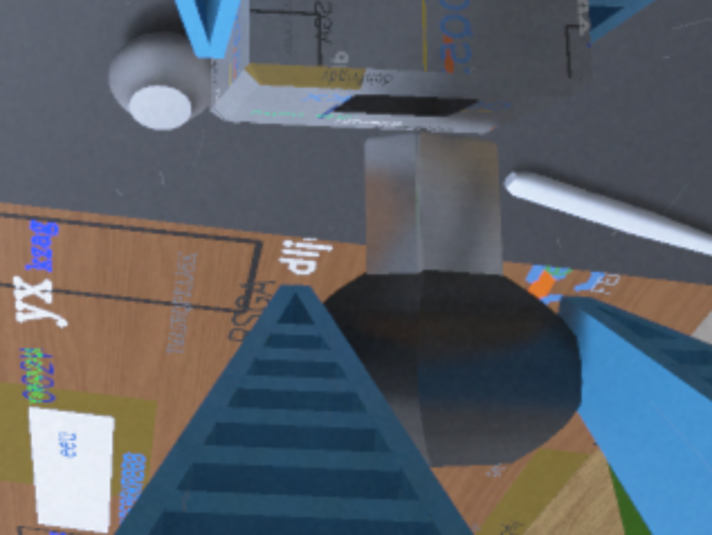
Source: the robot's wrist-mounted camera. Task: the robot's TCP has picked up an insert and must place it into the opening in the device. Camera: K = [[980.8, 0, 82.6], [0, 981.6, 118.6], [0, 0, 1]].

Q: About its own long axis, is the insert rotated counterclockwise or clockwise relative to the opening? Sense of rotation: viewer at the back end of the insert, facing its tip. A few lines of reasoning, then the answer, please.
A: Across its tip, its midline runs from [404, 144] to [457, 135]
Matched to the opening, that would run from [416, 146] to [444, 133]
So it's rolled about 24° clockwise
Final answer: Clockwise
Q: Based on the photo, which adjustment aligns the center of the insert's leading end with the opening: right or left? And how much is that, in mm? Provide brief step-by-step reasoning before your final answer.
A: Tip at [430, 140], opening at [403, 106]
Gap along the axis ≈ 4.8 mm
Pushed straight in, it lands at [429, 109]
Its miss has a component of 25.8 px right
Scale that way ≈ 6.9 px/mm
Offset = 25.8 / 6.9 = 3.7 mm
Final answer: Left, 3.7 mm
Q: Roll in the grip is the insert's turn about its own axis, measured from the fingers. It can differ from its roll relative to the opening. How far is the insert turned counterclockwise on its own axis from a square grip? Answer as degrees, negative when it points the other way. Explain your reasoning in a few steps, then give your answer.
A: Across its tip, its midline runs from [404, 144] to [457, 135]
Square in the fingers, that would run from [418, 146] to [442, 133]
So it's rolled about 27° clockwise
Final answer: -27
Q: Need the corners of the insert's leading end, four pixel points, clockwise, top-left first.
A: [365, 139], [417, 128], [496, 140], [441, 150]
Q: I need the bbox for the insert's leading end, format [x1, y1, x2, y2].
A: [365, 128, 496, 150]
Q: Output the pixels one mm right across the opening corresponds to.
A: 6.9
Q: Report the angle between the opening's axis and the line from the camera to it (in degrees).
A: 78 deg
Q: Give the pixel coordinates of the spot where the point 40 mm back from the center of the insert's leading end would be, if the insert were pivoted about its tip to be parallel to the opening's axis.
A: [438, 412]
